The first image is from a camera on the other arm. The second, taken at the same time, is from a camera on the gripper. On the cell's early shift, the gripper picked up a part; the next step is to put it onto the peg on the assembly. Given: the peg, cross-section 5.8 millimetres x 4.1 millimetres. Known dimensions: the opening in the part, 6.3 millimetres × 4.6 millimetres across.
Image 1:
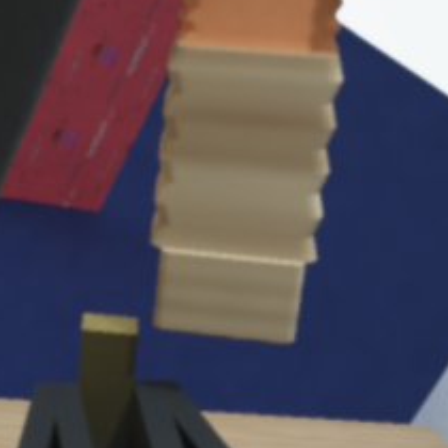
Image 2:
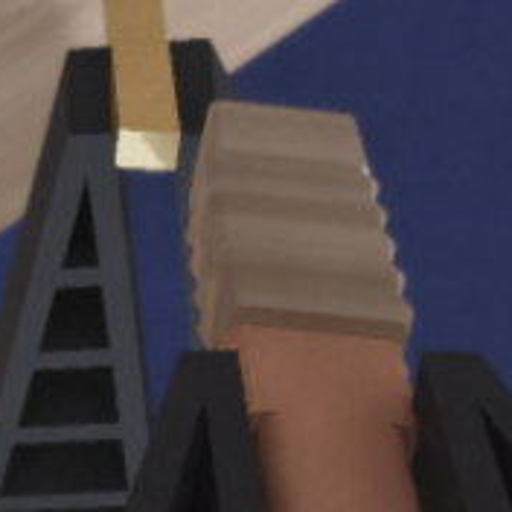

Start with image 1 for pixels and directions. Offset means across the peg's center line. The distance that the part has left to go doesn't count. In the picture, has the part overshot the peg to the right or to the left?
It has overshot to the right.
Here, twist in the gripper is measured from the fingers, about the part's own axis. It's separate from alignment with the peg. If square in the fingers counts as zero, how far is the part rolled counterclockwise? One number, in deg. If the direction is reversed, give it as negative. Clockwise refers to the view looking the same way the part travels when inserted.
-8
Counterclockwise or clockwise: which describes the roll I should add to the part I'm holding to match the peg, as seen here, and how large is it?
Counterclockwise, 4°.
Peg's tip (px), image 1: [110, 323]
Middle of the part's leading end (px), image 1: [222, 313]
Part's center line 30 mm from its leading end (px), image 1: [256, 33]
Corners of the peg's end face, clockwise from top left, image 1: [83, 313], [137, 318], [138, 334], [82, 329]
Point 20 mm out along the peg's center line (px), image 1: [126, 144]
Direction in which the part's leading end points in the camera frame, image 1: [-0.02, 0.93, 0.36]
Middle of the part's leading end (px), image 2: [269, 159]
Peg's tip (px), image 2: [147, 149]
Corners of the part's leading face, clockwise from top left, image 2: [210, 97], [356, 113], [327, 218], [186, 202]
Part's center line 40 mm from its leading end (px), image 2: [328, 447]
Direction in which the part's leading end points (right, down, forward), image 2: [0.04, -0.56, 0.83]
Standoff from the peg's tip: 1.9 mm
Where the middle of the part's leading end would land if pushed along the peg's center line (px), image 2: [267, 148]
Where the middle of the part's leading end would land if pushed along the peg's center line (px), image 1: [220, 329]
